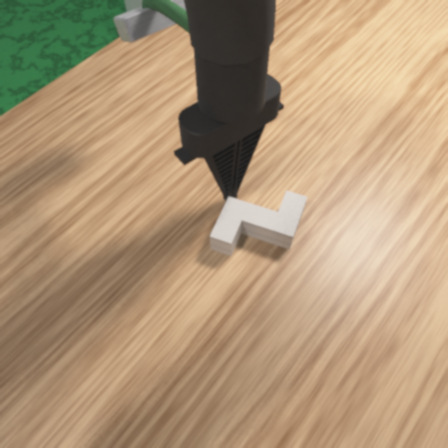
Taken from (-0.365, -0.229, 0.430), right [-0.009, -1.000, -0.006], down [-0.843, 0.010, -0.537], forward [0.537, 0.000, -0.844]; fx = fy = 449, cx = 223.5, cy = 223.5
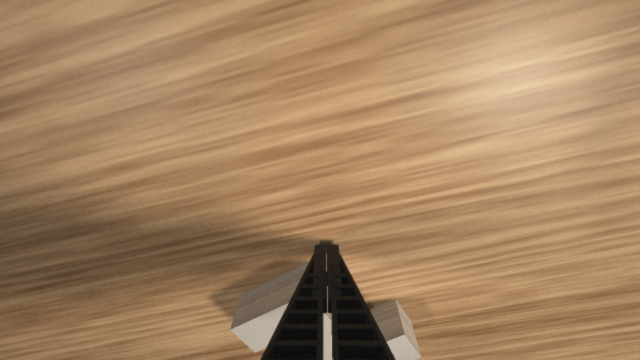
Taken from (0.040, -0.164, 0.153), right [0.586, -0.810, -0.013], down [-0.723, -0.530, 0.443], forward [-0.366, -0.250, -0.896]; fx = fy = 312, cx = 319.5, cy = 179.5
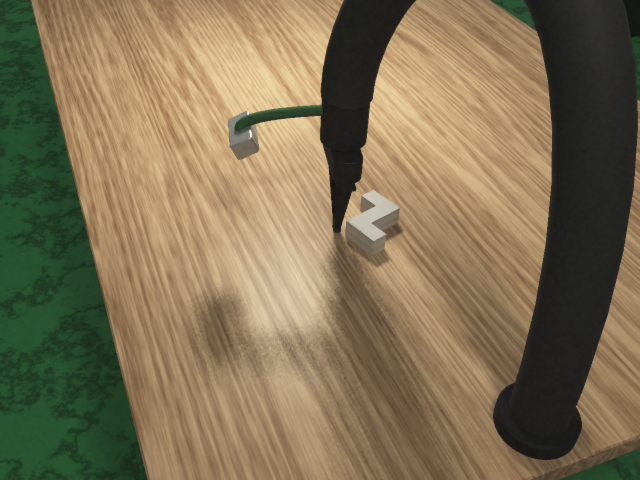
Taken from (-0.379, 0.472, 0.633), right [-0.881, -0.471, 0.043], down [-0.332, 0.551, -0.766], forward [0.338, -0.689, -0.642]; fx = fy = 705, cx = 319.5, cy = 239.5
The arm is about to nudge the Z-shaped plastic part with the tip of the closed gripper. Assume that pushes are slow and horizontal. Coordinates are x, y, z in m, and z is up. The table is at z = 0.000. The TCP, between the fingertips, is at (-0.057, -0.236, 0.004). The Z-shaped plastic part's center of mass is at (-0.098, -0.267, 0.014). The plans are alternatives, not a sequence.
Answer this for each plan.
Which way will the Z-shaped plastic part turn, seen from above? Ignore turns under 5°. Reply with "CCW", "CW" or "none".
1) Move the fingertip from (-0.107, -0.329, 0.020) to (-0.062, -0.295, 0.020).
CCW
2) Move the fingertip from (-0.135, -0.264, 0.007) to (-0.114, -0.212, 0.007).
CW
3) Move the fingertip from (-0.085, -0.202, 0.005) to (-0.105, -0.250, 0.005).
CCW
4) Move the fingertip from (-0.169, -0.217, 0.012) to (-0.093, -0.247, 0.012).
CW
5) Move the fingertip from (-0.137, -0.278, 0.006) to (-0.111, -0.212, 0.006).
CW
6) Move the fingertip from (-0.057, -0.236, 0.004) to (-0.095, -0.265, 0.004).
CCW
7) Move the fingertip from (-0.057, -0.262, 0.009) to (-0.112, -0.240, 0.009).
CCW
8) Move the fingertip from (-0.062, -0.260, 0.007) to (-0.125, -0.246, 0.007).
CCW
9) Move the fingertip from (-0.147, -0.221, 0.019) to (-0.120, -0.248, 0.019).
none
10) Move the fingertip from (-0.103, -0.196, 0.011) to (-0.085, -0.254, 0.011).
CW
